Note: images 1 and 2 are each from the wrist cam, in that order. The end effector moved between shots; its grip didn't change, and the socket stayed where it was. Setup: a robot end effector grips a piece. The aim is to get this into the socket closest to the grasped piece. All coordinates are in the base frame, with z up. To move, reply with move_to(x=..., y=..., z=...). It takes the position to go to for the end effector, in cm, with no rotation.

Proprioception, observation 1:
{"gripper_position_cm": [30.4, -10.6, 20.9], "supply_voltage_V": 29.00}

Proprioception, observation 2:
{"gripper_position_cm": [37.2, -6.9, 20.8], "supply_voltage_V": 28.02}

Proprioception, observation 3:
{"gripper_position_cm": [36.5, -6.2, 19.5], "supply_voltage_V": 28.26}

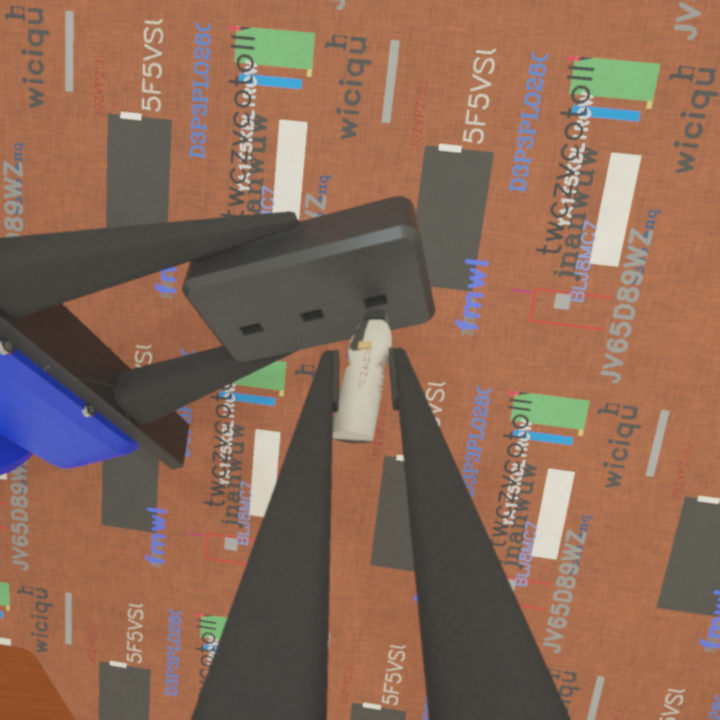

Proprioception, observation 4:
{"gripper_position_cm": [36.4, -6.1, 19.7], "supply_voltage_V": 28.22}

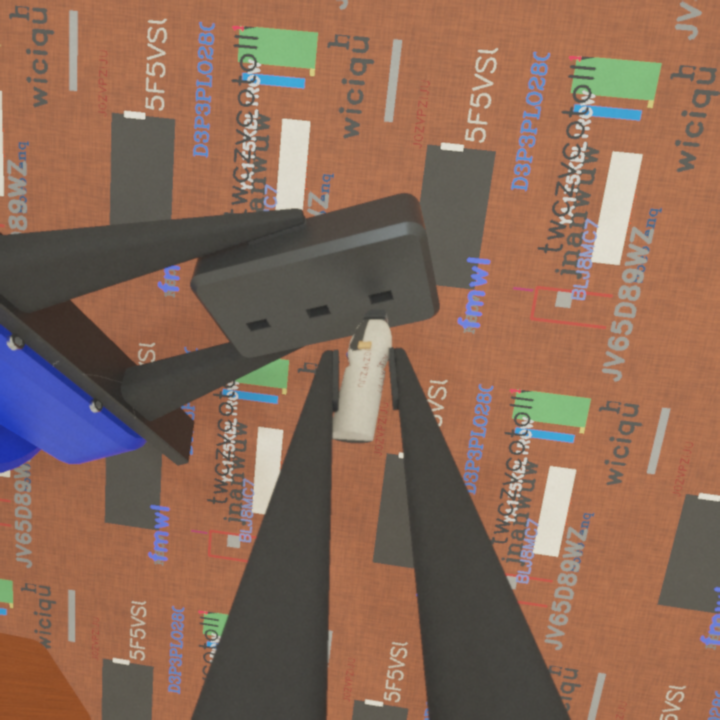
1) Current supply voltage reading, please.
28.22 V

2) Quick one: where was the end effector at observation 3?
[36.5, -6.2, 19.5]
